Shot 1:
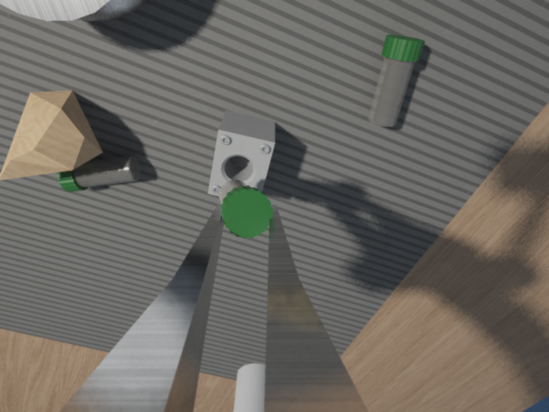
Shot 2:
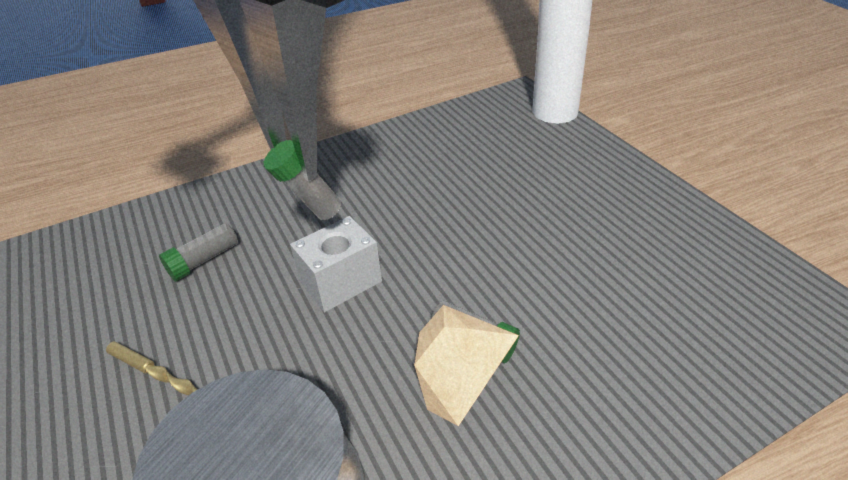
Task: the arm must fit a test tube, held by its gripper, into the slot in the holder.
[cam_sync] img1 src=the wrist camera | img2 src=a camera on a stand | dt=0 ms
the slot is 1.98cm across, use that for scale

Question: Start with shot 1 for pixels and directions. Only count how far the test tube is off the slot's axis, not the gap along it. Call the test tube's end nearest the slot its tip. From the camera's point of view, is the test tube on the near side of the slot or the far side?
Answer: The far side.
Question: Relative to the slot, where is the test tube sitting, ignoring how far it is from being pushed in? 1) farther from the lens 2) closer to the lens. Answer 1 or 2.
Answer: 1
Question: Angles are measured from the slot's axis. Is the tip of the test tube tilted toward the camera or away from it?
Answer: away
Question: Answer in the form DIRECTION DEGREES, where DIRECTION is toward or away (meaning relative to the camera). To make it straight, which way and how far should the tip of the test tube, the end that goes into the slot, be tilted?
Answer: toward 24
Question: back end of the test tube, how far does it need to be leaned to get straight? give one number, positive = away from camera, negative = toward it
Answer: +24°
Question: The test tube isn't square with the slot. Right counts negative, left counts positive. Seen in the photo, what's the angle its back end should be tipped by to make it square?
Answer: 8°
